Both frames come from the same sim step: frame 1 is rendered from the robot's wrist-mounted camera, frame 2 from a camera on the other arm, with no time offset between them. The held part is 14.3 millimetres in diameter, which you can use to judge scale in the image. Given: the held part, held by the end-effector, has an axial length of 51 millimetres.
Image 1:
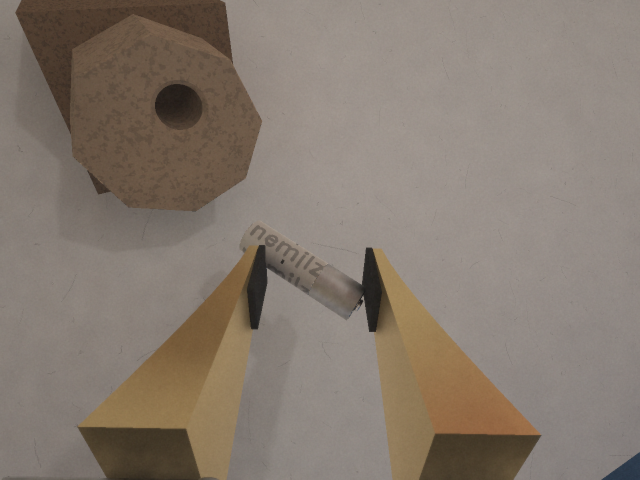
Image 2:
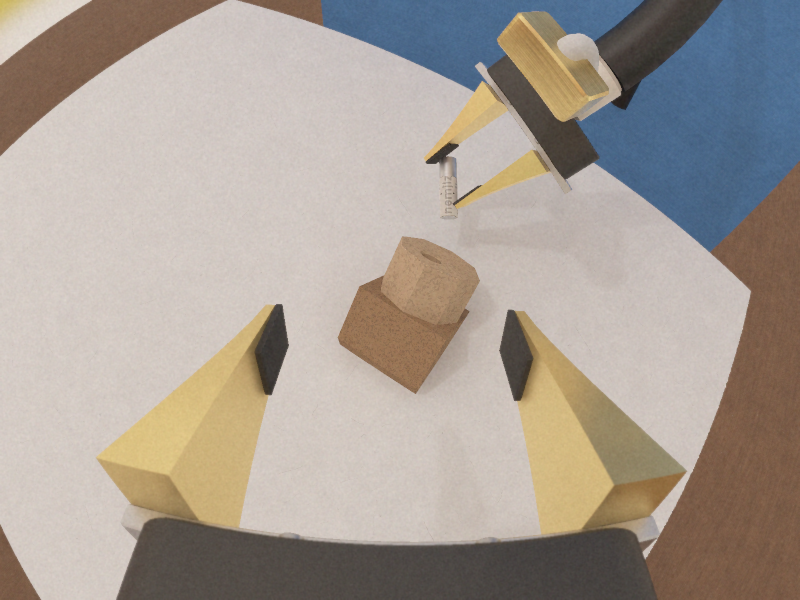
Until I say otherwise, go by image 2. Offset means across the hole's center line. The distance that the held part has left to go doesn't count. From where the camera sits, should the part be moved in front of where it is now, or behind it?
in front
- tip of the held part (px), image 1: (250,235)
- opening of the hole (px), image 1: (180,109)
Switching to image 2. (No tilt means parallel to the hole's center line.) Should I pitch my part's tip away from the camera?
Yes.
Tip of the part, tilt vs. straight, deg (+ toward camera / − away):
24°
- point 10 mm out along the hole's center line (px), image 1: (187,119)
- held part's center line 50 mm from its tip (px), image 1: (357,304)
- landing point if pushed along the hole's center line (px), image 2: (437,241)
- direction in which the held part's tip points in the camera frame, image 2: [-0.01, 1.00, -0.03]
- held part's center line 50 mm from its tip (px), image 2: (447,159)
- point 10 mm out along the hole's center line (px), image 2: (438,244)
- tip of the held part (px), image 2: (448,217)
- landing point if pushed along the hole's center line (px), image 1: (232,206)
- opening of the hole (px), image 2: (432,257)
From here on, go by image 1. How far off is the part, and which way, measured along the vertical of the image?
45 mm toward the bottom
